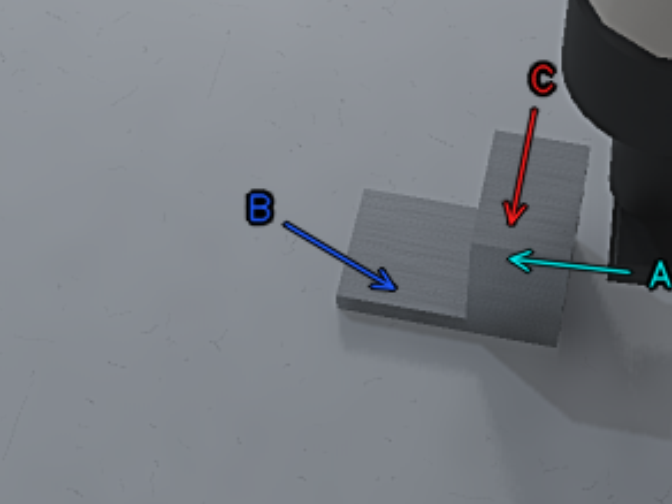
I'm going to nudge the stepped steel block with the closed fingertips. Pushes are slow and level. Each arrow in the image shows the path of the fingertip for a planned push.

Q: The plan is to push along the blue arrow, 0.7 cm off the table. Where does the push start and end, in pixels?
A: From (285, 224) to (392, 287)

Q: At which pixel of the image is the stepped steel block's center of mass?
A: (505, 243)

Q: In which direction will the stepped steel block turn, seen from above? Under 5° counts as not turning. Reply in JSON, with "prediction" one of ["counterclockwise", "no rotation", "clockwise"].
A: {"prediction": "counterclockwise"}
